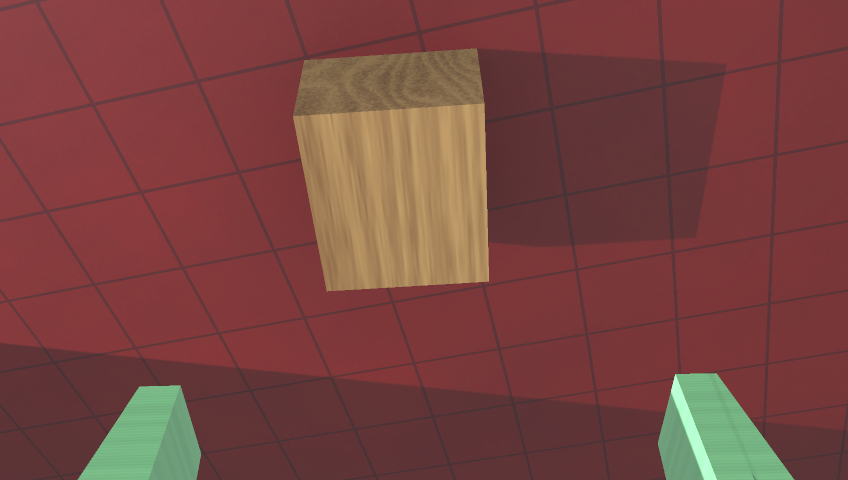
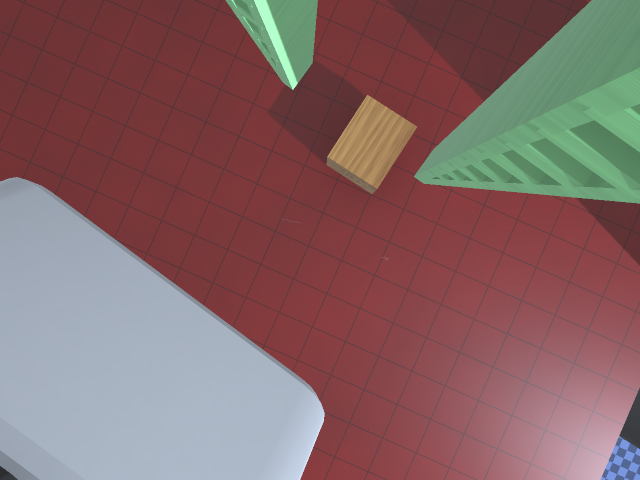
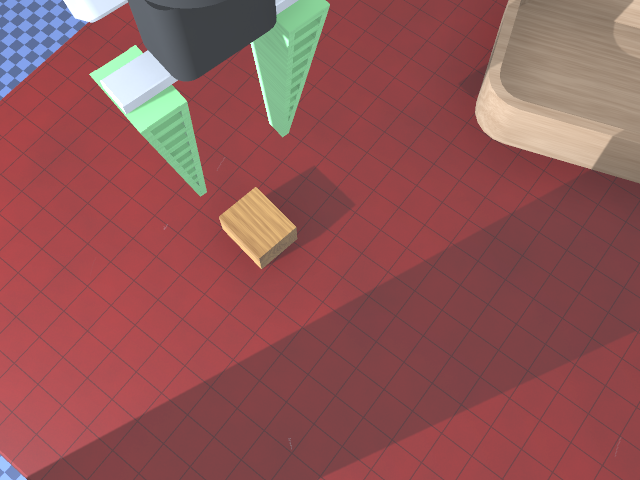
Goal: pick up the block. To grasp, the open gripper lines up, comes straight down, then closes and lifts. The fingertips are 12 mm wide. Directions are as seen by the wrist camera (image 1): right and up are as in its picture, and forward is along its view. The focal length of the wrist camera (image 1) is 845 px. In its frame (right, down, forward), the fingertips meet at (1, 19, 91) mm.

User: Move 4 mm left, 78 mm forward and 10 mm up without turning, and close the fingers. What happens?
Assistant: The fingers miss it, and close on air.

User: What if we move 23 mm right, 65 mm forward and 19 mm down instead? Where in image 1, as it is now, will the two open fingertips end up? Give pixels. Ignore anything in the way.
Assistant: (413, 450) and (689, 444)

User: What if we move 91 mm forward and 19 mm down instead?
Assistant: (307, 416) and (544, 411)
